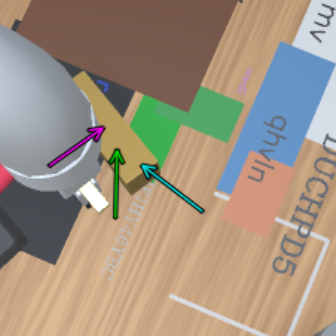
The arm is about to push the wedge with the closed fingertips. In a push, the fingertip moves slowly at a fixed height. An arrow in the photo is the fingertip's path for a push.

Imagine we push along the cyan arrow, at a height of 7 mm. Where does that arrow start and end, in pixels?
From (202, 211) to (142, 165)

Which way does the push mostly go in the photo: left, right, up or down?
left

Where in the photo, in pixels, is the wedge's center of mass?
(116, 143)

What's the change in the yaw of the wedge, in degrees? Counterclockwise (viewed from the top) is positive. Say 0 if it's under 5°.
0
